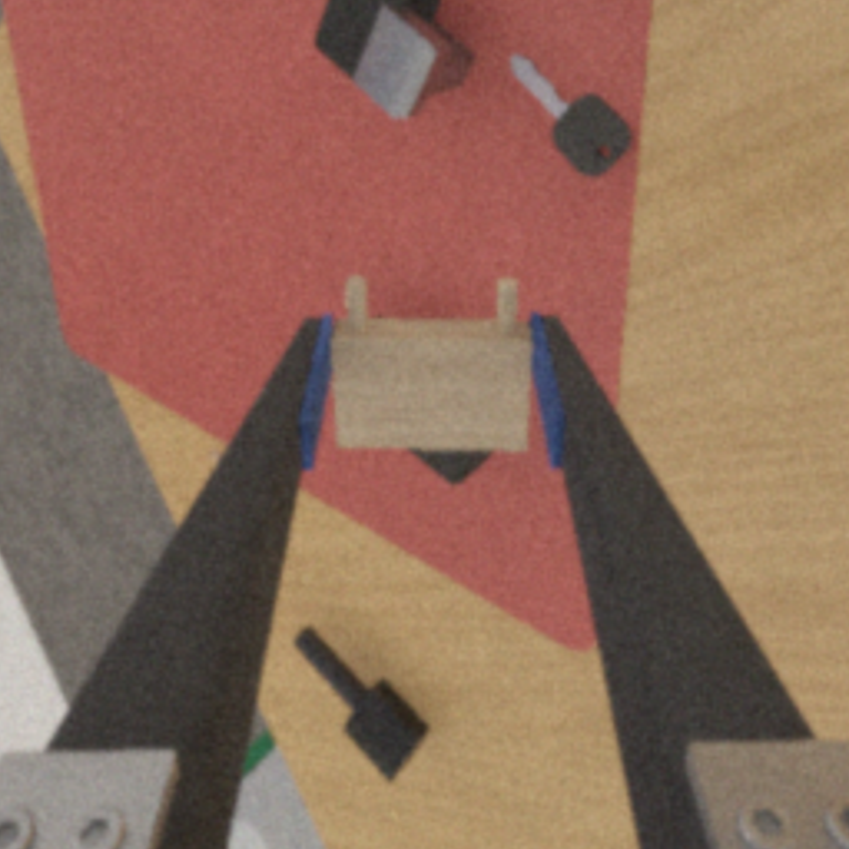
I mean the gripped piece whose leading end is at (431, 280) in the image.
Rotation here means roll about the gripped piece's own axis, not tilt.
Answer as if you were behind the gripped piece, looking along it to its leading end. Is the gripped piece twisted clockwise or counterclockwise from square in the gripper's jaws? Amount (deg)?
counterclockwise, 2°
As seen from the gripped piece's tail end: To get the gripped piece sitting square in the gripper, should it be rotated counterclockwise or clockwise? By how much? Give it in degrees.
clockwise, 2°
